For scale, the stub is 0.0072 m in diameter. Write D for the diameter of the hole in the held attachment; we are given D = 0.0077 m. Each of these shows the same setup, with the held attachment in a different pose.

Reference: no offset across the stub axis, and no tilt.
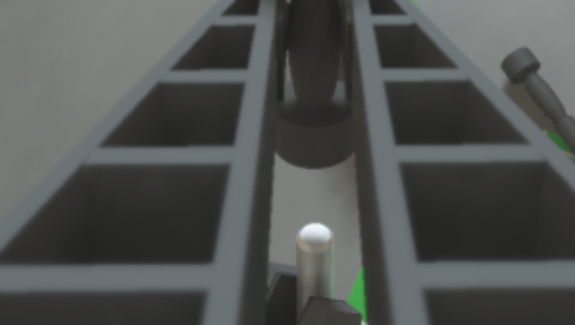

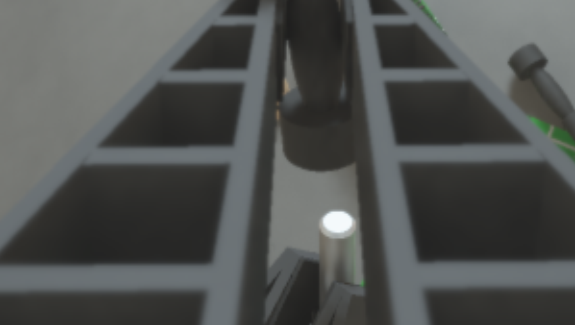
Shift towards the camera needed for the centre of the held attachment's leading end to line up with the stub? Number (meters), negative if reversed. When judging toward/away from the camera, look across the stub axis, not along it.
-0.006

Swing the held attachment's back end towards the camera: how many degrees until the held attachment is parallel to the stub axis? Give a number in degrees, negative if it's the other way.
3

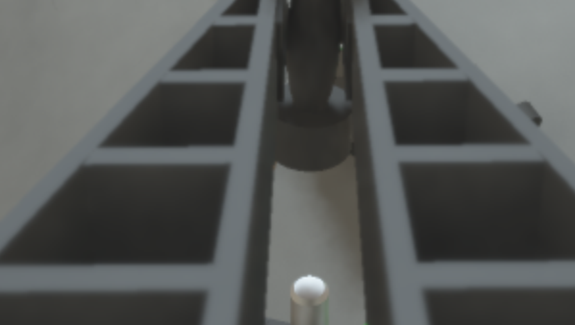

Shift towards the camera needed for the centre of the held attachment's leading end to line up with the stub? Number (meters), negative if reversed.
0.002

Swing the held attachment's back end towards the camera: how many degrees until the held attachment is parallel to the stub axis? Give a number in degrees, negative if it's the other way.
-1
